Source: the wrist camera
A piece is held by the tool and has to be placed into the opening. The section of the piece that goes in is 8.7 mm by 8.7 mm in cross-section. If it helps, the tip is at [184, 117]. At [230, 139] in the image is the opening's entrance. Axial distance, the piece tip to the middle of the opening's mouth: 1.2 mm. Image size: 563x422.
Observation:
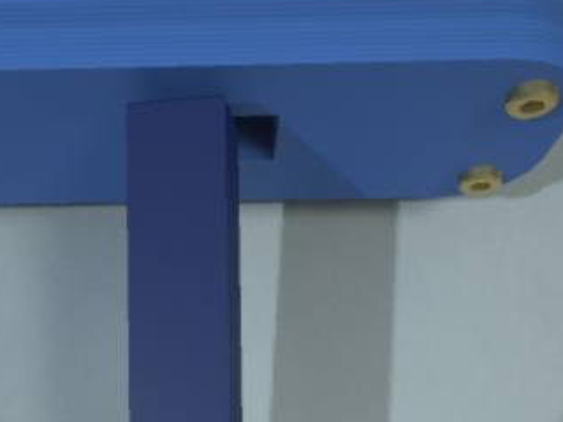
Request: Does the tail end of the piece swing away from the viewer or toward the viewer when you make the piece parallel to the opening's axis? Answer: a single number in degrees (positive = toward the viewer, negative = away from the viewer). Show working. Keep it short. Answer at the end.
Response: Tip at [184, 117]
20 mm back along its center line: [187, 335]
If it were straight, that would be at [184, 329]
The difference has a component of 8.5 px away from the viewer
At about 3.13 px/mm, that's 8.5 / 3.13 = 2.7 mm
Its tail end leans asin(2.7 / 20) = 8° that way, so its tip points toward the viewer
Answer: 8

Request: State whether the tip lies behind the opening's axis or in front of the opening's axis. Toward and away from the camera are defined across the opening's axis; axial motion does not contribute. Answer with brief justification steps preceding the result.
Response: Tip at [184, 117], opening at [230, 139]
Gap along the axis ≈ 1.2 mm
Pushed straight in, it lands at [184, 104]
Its miss has a component of 35.5 px toward the viewer
Scale that way ≈ 5.35 px/mm
Offset = 35.5 / 5.35 = 6.6 mm
Answer: In front

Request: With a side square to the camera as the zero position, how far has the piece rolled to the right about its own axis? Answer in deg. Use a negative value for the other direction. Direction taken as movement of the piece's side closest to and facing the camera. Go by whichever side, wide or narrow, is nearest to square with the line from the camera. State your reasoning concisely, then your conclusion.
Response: Across its tip, its midline runs from [137, 120] to [232, 112]
Square to the camera, that would run from [136, 117] to [232, 116]
So it's rolled about 11° to the left
Answer: -11

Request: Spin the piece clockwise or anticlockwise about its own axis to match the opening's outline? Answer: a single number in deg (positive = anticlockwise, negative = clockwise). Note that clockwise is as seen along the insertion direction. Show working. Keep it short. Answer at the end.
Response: Across its tip, its midline runs from [137, 120] to [232, 112]
Matched to the opening, that would run from [136, 118] to [232, 115]
So it's rolled about 9° anticlockwise
Answer: -9
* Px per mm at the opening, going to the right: 10.2
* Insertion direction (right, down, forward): [0.00, -0.98, 0.17]
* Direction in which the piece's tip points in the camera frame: [-0.01, -1.00, 0.04]
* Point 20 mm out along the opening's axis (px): [232, 336]
